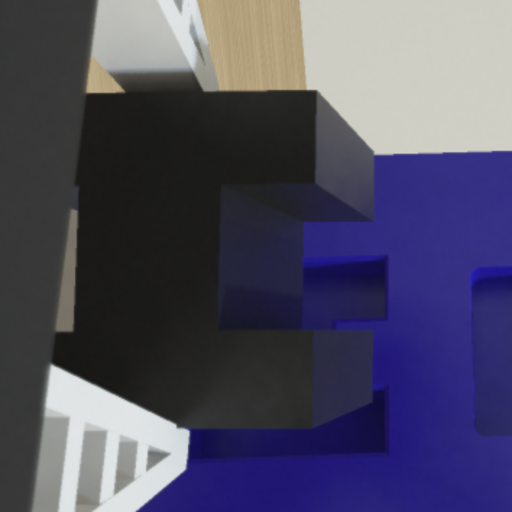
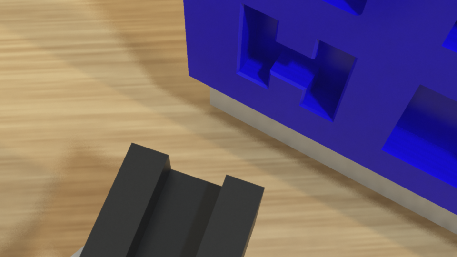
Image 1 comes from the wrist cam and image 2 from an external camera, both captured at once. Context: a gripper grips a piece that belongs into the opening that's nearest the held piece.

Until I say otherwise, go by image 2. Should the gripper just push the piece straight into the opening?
Not yet. Tilt the piece's tail end 12 degrees left, pivoting on its leading end. Move the piece 3.3 mm right and 4.4 mm farther from the camera. Then guide it straight in.
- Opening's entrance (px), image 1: (286, 356)
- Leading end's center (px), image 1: (249, 276)
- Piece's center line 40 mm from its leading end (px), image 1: (161, 260)
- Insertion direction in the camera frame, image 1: [-0.01, 0.31, 0.95]
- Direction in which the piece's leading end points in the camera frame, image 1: [0.04, 0.11, 0.99]
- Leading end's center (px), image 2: (198, 187)
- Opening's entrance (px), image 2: (289, 66)
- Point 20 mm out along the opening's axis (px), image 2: (263, 106)
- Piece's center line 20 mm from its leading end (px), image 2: (175, 246)
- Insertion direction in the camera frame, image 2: [0.51, -0.76, 0.41]
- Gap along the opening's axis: 59.4 mm
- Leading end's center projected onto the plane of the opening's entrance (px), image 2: (286, 56)
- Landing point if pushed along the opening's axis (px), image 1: (310, 345)
